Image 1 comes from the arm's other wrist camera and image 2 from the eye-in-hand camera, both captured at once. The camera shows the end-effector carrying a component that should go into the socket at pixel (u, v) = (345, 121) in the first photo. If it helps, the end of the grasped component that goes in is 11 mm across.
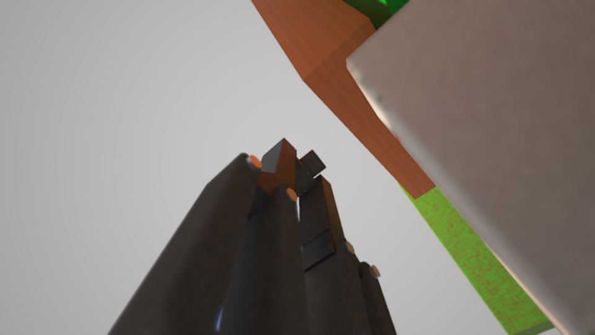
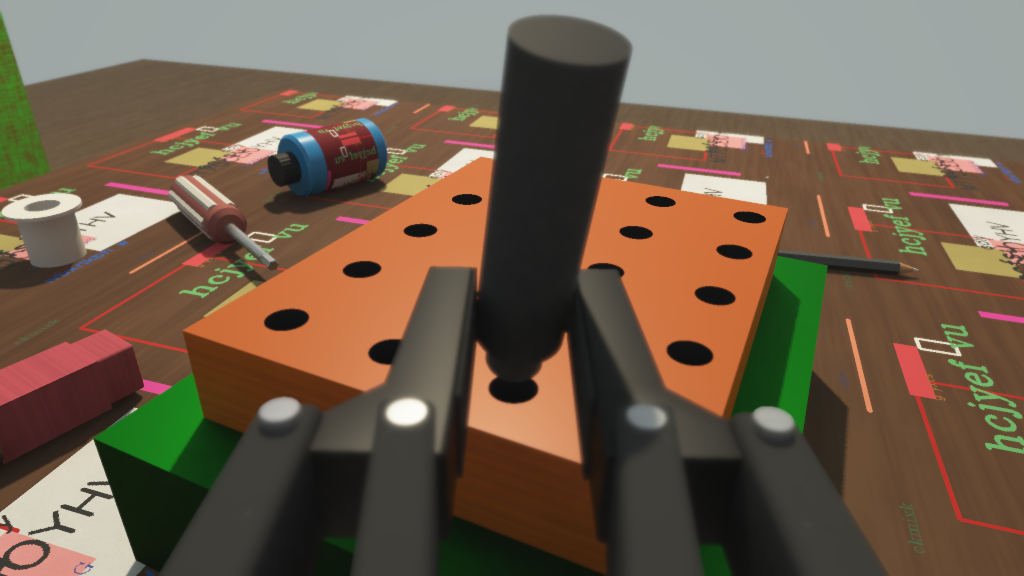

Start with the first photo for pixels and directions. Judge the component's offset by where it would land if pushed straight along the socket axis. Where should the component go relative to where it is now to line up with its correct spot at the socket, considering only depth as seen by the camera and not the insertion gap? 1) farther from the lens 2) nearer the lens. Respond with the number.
1
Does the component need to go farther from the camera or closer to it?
Farther from the camera, by 15.2 mm.
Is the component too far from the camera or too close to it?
Too close to the camera, by 15.2 mm.
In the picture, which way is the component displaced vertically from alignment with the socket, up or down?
Down
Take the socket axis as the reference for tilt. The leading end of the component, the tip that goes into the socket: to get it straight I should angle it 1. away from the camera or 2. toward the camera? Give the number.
2
